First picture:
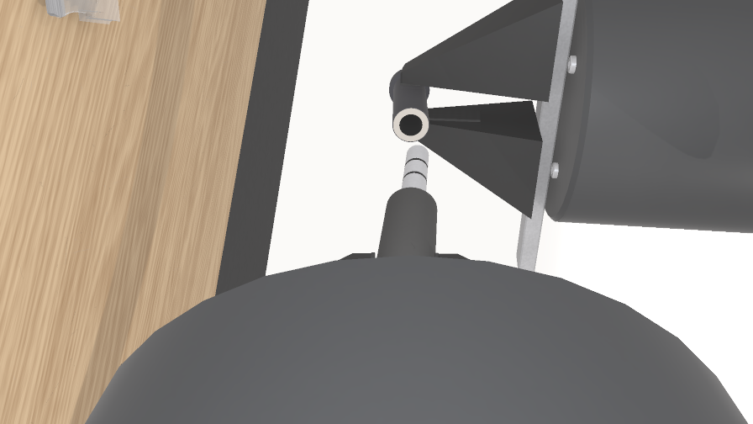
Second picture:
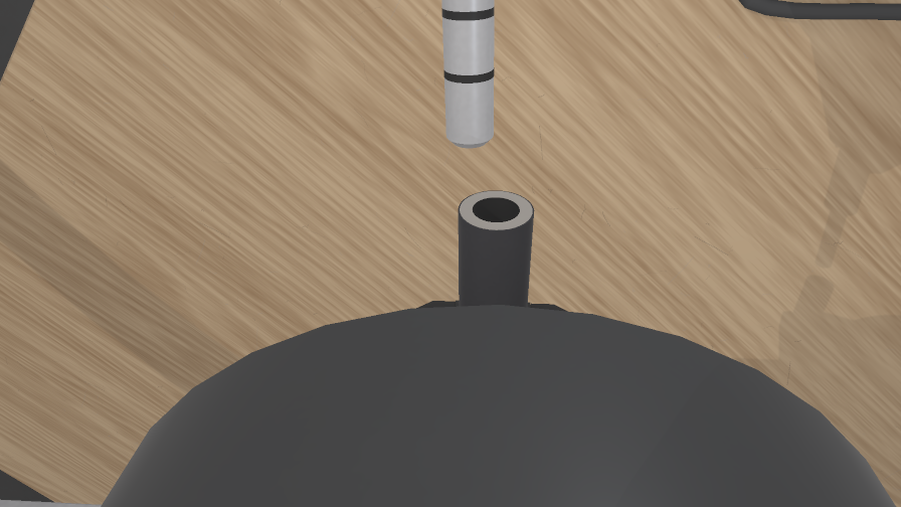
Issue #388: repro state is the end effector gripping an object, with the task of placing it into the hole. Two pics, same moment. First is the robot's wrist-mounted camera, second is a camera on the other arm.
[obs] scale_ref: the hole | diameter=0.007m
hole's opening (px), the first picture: (410, 125)
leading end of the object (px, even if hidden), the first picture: (417, 153)
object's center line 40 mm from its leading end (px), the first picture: (409, 232)
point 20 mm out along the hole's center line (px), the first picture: (412, 153)
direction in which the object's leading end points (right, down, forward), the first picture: [0.12, -0.53, 0.84]
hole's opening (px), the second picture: (496, 209)
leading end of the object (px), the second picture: (469, 141)
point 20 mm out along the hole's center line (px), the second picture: (500, 79)
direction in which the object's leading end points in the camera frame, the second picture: [0.03, 0.85, 0.52]
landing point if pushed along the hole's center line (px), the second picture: (469, 215)
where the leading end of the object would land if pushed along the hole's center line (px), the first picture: (416, 136)
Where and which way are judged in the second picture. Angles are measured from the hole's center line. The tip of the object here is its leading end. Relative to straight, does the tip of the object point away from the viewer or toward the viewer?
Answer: toward
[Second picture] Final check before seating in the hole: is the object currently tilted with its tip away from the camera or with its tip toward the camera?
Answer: It is tilted with its tip 4° toward the camera.
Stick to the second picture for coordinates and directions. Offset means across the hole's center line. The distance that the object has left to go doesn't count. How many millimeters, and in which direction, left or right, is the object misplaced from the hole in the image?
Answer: 3.8 mm, left
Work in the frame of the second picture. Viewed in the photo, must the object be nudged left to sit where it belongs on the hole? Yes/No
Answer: No
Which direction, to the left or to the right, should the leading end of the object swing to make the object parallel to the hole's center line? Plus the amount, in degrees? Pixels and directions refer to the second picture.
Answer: left, 1 degree
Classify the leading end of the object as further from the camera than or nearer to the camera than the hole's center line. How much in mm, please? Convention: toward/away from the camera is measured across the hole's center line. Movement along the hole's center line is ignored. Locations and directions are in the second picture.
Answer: nearer, 1.8 mm
